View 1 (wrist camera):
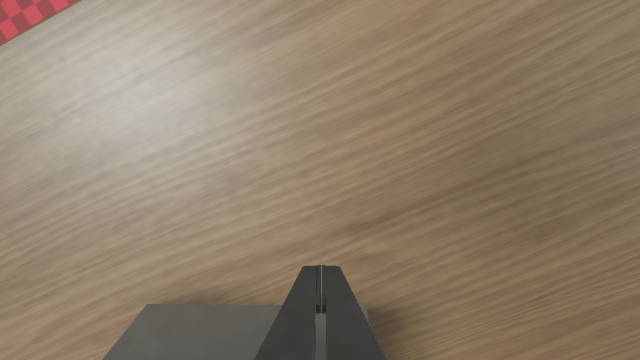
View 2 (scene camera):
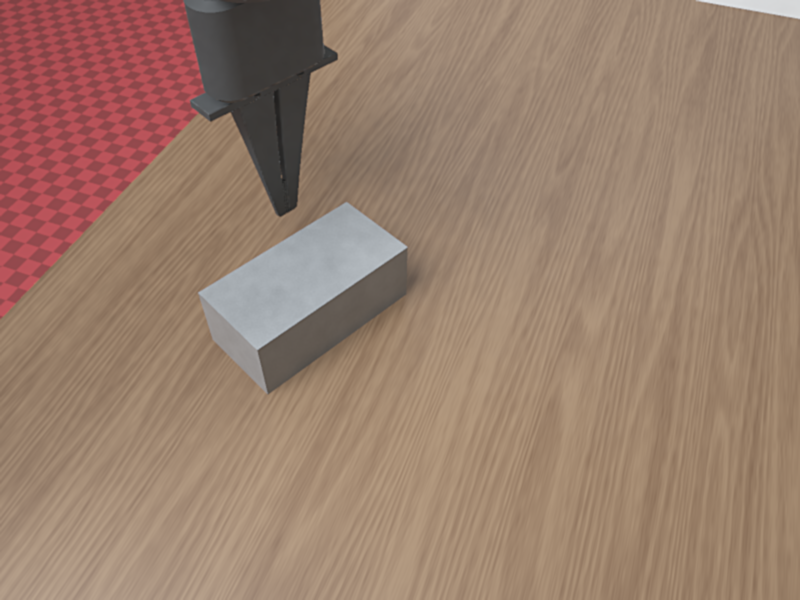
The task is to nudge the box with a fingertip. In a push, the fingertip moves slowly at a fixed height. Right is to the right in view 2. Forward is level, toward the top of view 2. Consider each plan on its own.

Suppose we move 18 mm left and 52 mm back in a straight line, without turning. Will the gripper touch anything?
No.

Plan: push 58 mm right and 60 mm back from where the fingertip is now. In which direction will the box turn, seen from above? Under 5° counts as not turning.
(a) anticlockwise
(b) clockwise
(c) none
b

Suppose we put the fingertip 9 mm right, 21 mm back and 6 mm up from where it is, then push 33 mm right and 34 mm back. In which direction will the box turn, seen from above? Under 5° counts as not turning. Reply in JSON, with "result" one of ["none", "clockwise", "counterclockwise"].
{"result": "clockwise"}

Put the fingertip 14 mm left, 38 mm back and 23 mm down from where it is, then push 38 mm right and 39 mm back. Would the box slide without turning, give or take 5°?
Yes

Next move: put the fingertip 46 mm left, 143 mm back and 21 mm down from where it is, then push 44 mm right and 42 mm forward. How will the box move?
It slides along with almost no turn.

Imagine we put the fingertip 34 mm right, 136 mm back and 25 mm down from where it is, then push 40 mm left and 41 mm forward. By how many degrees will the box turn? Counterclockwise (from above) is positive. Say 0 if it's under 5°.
-27

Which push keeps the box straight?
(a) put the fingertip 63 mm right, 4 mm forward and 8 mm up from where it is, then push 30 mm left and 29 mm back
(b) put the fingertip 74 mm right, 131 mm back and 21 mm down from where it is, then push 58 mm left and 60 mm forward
(b)

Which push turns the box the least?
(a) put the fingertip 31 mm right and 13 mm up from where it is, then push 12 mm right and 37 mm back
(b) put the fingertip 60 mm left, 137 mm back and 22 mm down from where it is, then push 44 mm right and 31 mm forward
(b)

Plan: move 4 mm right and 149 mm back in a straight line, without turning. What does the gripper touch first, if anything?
The box
